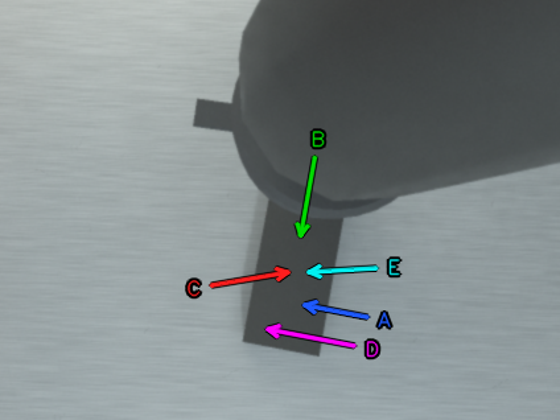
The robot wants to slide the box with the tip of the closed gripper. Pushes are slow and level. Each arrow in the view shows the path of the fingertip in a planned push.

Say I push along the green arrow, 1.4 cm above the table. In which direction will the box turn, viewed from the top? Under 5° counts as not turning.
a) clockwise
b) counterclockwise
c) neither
c
